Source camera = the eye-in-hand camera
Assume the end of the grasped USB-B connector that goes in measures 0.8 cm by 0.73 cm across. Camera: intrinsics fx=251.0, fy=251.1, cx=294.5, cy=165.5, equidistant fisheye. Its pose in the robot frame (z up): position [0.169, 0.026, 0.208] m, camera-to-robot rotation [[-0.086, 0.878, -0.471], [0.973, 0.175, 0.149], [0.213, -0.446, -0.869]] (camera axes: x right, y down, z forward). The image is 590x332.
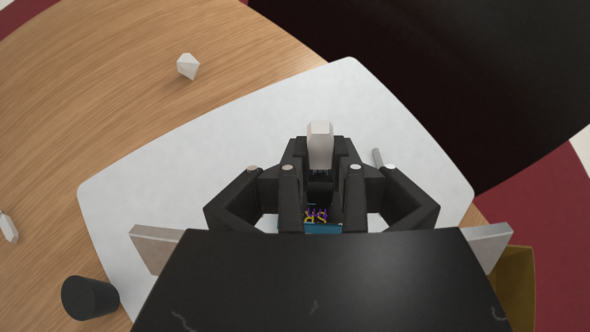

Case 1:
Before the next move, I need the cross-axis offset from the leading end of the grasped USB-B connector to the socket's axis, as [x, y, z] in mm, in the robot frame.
[-1.3, 0.0, 0.0]
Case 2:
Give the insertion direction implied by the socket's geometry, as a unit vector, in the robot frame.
[0.00, 0.30, -0.96]
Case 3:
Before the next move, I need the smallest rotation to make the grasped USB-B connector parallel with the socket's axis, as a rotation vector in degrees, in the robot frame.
[0, 0, 0]
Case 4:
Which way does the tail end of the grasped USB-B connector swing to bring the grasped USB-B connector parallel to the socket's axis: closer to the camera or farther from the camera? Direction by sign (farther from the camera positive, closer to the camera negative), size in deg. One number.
0
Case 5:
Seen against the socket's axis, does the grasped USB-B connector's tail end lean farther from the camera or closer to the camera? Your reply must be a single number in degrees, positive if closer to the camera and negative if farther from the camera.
0
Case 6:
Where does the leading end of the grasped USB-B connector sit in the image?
(320, 169)
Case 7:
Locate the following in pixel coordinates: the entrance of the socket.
(320, 169)
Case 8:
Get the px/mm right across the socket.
1.6
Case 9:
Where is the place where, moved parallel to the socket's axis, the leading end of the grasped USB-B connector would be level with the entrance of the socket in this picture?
(320, 170)
